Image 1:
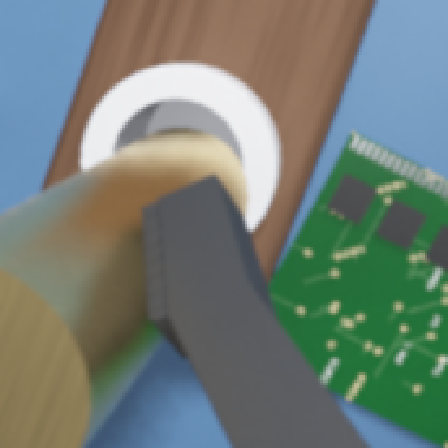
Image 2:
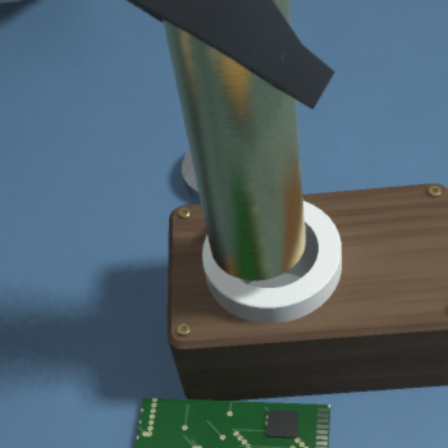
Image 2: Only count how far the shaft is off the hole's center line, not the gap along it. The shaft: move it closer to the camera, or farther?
Farther
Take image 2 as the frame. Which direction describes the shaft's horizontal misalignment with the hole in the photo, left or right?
Left
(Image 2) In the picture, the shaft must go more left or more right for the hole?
More right
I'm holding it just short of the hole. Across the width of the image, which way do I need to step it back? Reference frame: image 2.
To the right.
